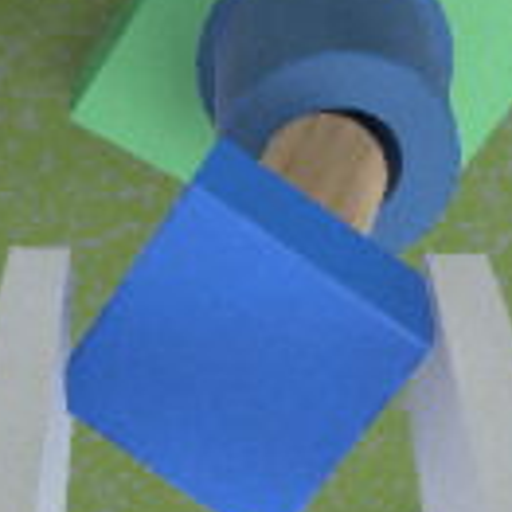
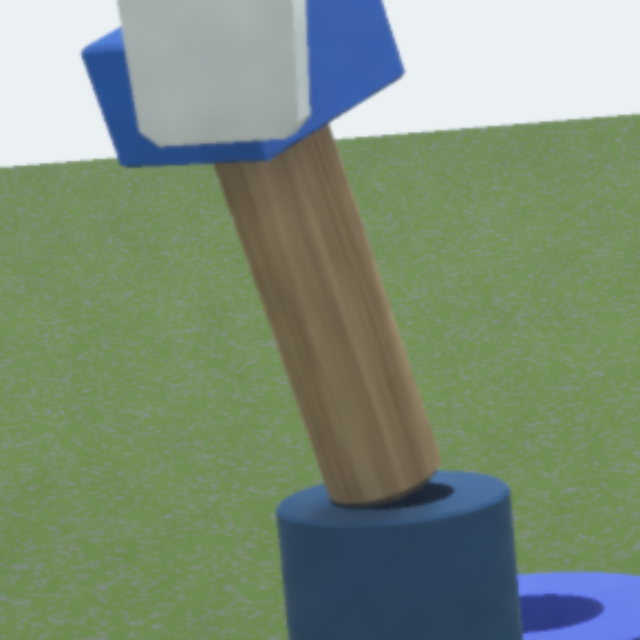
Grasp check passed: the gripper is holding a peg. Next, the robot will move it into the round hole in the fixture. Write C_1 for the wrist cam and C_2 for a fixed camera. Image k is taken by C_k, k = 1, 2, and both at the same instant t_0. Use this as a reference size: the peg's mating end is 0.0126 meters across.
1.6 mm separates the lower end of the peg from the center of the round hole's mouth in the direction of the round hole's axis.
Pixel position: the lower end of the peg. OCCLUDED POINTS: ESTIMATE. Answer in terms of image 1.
(325, 171)
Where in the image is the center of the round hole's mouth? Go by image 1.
(338, 165)
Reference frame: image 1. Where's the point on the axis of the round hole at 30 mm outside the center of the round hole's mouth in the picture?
(359, 319)
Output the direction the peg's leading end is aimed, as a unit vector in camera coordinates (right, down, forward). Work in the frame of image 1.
[0.22, -0.38, 0.90]
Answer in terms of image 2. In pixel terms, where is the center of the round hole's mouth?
(392, 495)
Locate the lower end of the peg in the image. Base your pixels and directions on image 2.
(387, 484)
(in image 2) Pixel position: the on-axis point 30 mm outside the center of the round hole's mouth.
(367, 217)
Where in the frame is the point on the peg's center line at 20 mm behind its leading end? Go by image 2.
(329, 314)
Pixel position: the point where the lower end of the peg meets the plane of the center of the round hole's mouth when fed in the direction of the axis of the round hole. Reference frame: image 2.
(389, 498)
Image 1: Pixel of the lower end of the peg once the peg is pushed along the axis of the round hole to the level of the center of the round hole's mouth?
(324, 164)
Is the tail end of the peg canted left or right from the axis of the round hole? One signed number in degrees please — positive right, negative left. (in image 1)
-9
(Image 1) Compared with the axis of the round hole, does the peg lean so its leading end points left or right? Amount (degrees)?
9 degrees right
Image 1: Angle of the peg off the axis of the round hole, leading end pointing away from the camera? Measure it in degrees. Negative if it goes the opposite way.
+12
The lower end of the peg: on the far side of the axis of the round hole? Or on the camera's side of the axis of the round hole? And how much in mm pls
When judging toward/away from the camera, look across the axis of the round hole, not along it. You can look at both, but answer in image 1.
0.3 mm to the camera's side
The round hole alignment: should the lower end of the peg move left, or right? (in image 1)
right
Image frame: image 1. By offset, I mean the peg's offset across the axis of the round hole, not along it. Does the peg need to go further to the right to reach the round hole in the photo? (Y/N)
Y
